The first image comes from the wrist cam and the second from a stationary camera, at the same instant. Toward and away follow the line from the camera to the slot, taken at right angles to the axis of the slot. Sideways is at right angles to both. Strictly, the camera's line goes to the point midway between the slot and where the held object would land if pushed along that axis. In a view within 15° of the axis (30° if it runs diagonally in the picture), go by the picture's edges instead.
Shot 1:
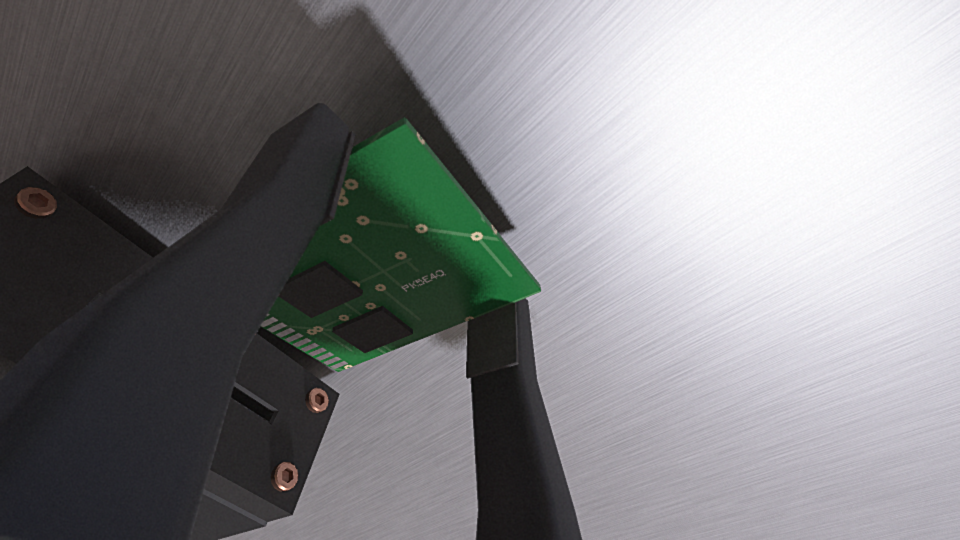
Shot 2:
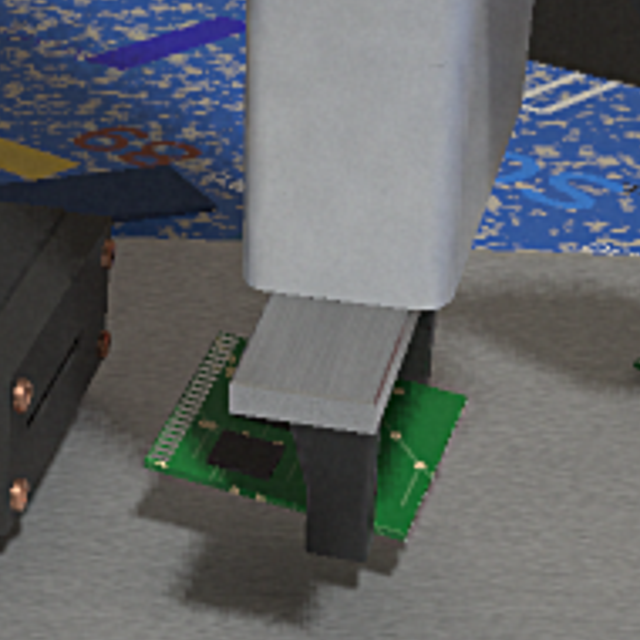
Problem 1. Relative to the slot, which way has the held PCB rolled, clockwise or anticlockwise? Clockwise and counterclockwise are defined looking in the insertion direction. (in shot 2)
Anticlockwise
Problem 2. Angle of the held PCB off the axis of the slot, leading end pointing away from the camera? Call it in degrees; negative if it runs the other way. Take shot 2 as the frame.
4
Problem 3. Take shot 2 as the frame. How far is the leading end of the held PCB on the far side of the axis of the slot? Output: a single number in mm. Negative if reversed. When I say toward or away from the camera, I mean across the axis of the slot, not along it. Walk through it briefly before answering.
Shot 2: leading end at [182, 397], slot at [55, 381]
Shot 1: leading end at [261, 323], slot at [192, 363]
Let g be the gap along the axis, d the offset away from shot 2's camera, and s the offset downward in shot 2
s ≈ 0.0 mm
In shot 2 it looks 22.5 mm out along the axis: 0.98 g + 0.2 d = 22.5
In shot 1 it looks 0.0 mm across the axis (down is positive): -1.0 d + 0.03 s = 0.0
Solving: g = 23.0 mm, d = 0.0 mm
Final answer: 0.0
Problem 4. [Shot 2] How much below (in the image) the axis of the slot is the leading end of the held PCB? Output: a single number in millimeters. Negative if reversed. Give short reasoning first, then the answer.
Leading end at [182, 397], slot at [55, 381]
Gap along the axis ≈ 23.0 mm
Pushed straight in, it lands at [55, 381]
Its miss has a component of 0.0 px toward the top of the picture
Scale that way ≈ 5.6 px/mm
Offset = 0.0 / 5.6 = 0.0 mm
Final answer: 0.0
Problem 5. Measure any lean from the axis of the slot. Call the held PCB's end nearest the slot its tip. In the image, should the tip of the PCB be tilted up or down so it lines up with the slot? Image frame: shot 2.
down
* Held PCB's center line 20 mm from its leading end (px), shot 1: [349, 282]
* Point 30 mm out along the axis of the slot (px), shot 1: [285, 308]
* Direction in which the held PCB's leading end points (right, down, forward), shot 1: [-0.87, 0.37, 0.33]
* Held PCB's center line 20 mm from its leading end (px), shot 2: [291, 427]
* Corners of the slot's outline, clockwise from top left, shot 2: [81, 331], [80, 343], [27, 435], [28, 422]
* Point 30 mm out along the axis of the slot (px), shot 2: [221, 402]
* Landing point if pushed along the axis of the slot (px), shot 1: [192, 364]
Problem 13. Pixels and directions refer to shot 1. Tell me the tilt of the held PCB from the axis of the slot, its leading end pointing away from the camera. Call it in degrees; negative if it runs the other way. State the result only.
-8
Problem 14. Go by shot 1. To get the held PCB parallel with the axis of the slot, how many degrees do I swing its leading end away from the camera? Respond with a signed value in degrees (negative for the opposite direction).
8
